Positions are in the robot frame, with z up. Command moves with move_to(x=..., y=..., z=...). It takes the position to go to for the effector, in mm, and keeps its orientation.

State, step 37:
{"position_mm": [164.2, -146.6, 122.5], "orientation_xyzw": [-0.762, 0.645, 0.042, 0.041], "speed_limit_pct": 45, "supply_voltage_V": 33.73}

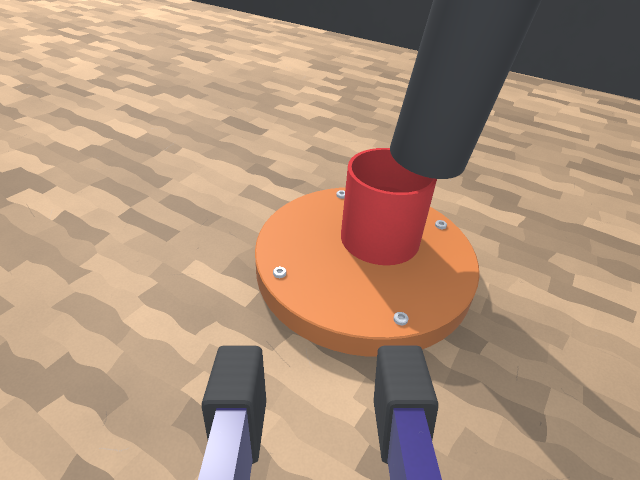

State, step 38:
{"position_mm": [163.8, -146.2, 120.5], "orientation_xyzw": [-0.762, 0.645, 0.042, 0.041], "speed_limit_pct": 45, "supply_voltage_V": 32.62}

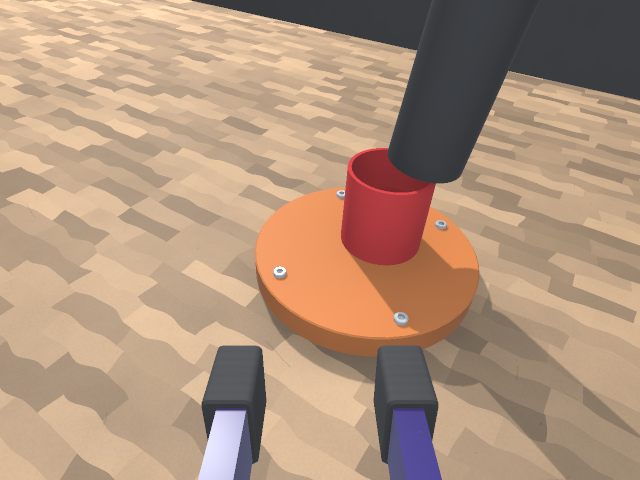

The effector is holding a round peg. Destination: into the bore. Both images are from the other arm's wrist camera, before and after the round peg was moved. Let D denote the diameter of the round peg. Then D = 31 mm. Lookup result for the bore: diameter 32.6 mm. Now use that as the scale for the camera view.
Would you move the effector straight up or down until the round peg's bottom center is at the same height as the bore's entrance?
move_to(x=163.8, y=-146.2, z=118.5)

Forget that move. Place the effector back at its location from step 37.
move_to(x=164.2, y=-146.6, z=122.5)
